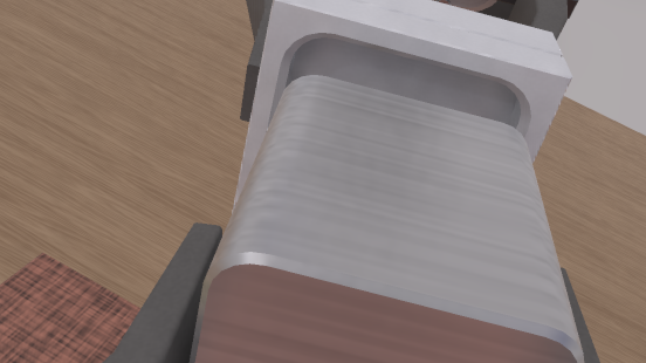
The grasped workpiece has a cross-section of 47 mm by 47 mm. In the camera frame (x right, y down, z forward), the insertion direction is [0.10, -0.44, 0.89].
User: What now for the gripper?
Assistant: It's lined up and straight, so slide it straight in.

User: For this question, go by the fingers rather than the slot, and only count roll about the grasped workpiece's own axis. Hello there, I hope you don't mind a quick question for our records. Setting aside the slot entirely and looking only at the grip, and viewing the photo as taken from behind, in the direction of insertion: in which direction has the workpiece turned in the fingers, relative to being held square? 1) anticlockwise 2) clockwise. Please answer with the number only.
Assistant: 2

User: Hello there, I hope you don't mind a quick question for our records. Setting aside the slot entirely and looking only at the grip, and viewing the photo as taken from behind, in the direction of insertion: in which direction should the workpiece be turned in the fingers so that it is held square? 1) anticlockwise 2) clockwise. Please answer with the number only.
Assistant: 1

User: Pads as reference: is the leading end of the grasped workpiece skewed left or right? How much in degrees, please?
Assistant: Left, 0.3°

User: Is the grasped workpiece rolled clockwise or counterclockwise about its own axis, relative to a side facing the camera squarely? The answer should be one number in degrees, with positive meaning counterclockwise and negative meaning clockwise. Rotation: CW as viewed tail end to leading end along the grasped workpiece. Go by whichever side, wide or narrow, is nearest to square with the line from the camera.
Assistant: -10.3

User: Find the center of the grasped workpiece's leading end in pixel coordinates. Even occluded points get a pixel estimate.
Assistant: (381, 196)

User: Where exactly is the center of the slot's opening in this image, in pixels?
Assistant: (383, 161)

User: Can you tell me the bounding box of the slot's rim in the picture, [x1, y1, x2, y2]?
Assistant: [256, 32, 533, 270]

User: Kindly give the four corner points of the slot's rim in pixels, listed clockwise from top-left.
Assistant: (296, 32), (533, 95), (457, 270), (256, 217)

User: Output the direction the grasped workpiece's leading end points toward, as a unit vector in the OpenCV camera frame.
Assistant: [0.10, -0.44, 0.89]

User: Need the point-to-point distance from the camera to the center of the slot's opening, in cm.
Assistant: 13.6 cm

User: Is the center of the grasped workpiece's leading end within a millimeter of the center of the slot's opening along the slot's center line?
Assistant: No

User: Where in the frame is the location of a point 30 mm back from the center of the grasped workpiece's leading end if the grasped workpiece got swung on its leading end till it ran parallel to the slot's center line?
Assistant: (368, 316)

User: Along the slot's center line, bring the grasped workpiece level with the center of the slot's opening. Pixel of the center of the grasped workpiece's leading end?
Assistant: (384, 161)
